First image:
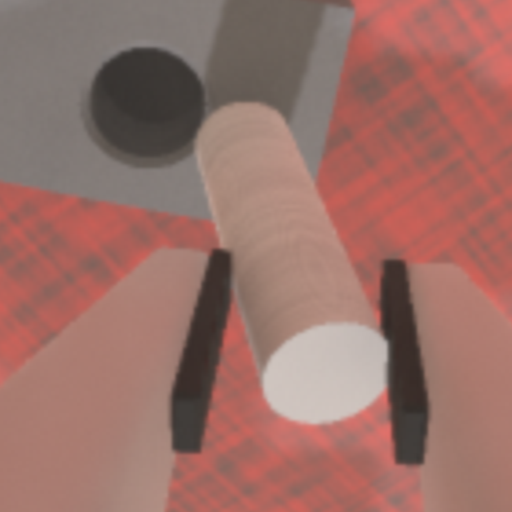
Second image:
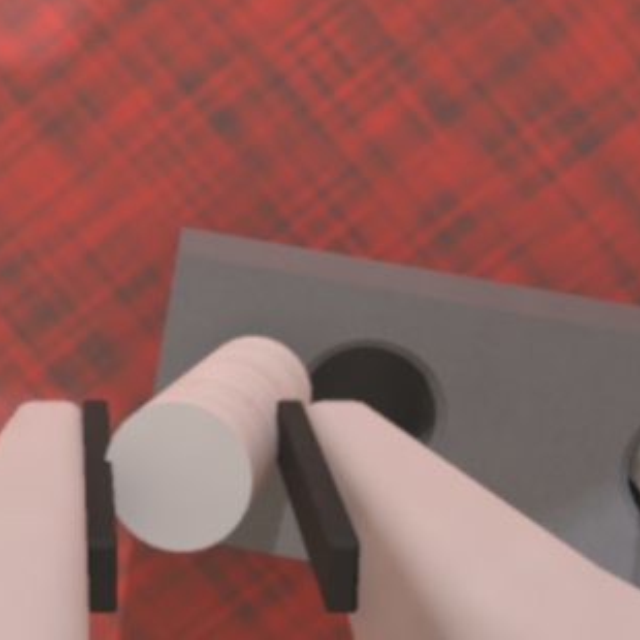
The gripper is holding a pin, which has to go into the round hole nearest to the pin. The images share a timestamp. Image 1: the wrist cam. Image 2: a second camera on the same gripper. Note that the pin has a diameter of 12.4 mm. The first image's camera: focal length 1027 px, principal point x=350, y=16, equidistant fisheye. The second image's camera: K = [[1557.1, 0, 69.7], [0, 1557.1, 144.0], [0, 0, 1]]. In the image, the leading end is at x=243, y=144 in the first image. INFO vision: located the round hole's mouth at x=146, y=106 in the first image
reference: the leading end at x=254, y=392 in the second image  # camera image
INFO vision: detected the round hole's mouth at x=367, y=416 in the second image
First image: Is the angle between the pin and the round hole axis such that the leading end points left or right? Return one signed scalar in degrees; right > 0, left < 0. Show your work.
Leading end at x=243, y=144
30 mm back along its center line: x=293, y=280
If it were straight, that would be at x=247, y=253
The difference has a component of 48.7 px right
At about 9.73 px/mm, that's 48.7 / 9.73 = 5.0 mm
Its rear end leans asin(5.0 / 30) = 10° that way, so its leading end points left
Answer: -10

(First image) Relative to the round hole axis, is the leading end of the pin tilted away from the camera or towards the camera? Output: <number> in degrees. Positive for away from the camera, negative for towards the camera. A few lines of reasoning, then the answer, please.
Leading end at x=243, y=144
30 mm back along its center line: x=293, y=280
If it were straight, that would be at x=247, y=253
The difference has a component of 27.1 px away from the camera
At about 8.54 px/mm, that's 27.1 / 8.54 = 3.2 mm
Its rear end leans asin(3.2 / 30) = 6° that way, so its leading end points towards the camera
Answer: -6

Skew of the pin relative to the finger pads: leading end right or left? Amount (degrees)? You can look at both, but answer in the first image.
left, 15 degrees

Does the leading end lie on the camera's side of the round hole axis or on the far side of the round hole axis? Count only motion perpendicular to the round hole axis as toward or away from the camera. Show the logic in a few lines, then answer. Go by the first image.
The first image: leading end at x=243, y=144, round hole at x=146, y=106
The second image: leading end at x=254, y=392, round hole at x=367, y=416
Let g be the gap along the axis, d the offset away from the first image's camera, and s the offset to the right in the first image
s ≈ 13.0 mm
In the first image it looks 2.0 mm out along the axis: 0.34 g + 0.93 d - 0.13 s = 2.0
In the second image it looks -5.7 mm out along the axis: 0.3 g - 0.89 d - 0.35 s = -5.7
Solving: g = 3.8 mm, d = 2.6 mm
Answer: far side
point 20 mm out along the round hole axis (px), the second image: x=385, y=474
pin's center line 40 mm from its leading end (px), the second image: x=188, y=464
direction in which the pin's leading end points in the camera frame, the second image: [0.26, 0.00, 0.97]
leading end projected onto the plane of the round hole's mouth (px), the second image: x=254, y=383
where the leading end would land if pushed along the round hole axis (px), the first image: x=242, y=134

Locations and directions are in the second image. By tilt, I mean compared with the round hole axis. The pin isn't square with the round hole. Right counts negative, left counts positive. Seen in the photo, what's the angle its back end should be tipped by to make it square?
-8°

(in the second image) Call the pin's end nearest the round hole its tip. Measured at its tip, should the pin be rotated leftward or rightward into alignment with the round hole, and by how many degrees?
Leftward, 8°
